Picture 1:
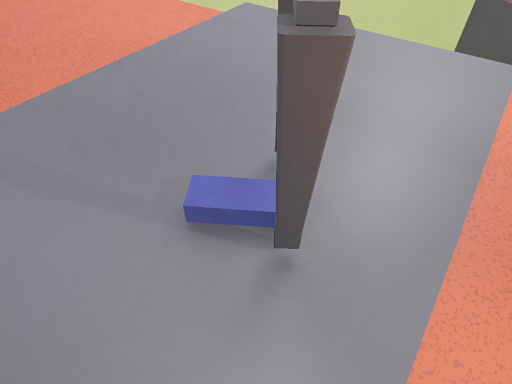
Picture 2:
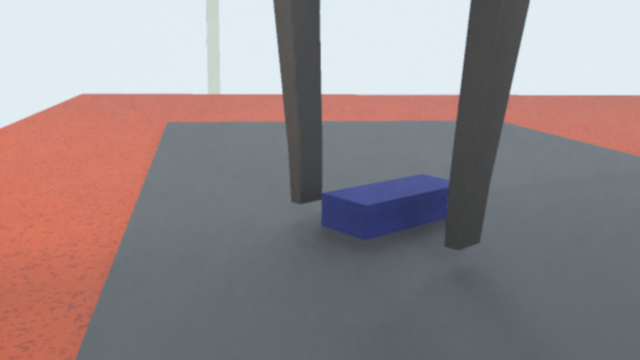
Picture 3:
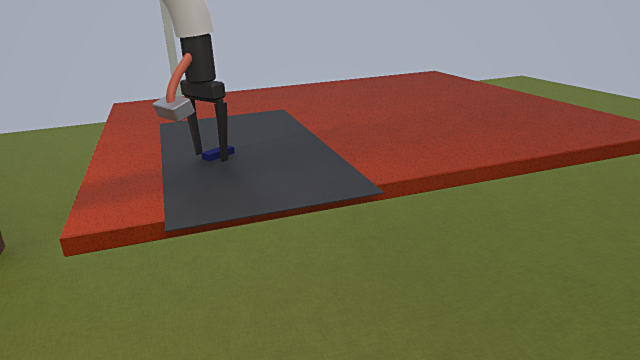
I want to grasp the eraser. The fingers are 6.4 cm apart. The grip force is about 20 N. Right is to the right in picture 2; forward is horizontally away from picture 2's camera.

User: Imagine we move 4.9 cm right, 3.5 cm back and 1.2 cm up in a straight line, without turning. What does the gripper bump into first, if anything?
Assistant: The eraser
